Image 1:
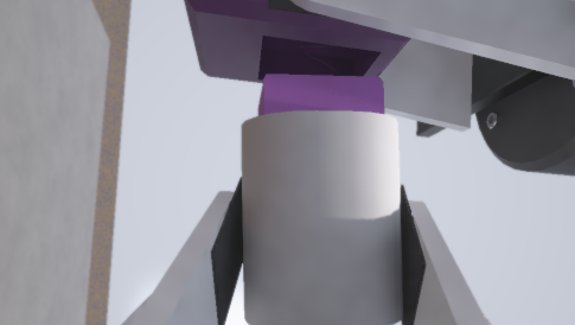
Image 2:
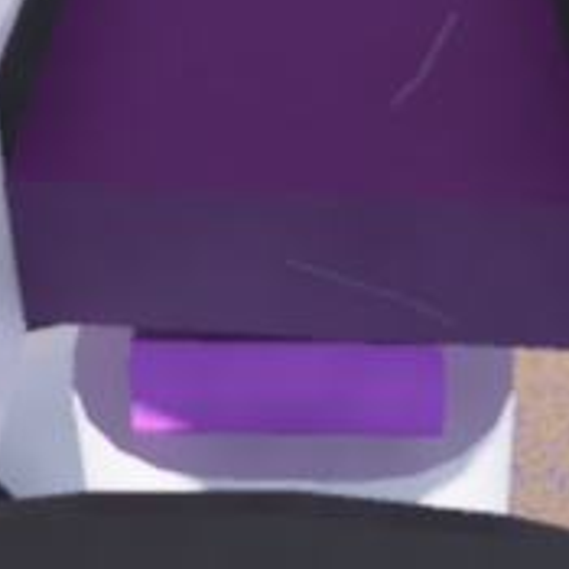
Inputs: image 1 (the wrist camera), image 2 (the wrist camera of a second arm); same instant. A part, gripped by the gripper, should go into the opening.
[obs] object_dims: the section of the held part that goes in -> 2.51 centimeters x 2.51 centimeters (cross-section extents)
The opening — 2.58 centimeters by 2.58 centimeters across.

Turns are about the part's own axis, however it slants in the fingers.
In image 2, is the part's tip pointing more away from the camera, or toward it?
Toward
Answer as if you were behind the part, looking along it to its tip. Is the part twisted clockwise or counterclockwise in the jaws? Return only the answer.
Clockwise
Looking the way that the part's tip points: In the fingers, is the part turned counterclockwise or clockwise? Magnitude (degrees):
Clockwise, 11 deg
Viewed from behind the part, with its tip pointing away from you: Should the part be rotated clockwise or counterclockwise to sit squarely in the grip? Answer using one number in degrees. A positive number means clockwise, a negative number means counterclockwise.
-11
